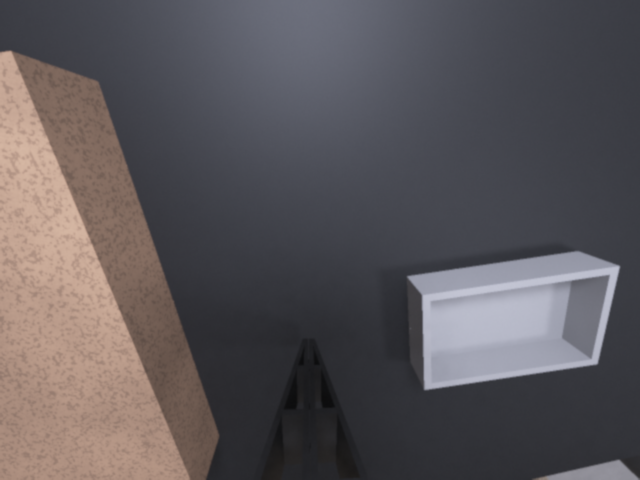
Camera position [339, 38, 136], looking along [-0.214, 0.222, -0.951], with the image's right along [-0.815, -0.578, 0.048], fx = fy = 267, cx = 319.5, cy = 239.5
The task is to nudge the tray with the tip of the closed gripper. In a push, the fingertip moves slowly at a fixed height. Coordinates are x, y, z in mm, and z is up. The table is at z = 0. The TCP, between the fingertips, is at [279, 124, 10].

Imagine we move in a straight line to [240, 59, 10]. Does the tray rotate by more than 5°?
Yes.

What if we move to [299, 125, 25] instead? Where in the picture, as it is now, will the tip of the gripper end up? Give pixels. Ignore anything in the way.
[273, 353]

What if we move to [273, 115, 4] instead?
[324, 334]
